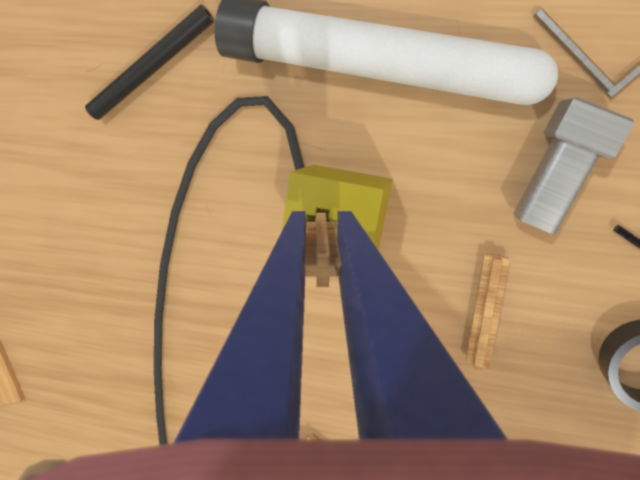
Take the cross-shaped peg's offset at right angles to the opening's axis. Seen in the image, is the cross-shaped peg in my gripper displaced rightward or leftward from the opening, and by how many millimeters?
Rightward, 0.8 mm
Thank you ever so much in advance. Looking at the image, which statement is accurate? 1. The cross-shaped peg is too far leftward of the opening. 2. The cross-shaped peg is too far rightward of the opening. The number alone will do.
2
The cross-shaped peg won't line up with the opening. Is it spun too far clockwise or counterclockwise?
It's spun 9° too far counterclockwise.
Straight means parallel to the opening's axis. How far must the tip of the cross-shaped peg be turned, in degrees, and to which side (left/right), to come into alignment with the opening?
13 degrees, right
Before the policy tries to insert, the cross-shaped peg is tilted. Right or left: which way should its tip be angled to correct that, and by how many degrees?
Right, 13 degrees
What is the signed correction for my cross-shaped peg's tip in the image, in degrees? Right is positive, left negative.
13°
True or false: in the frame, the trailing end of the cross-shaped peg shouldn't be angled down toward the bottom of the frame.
True
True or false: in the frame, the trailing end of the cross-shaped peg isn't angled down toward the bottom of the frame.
False
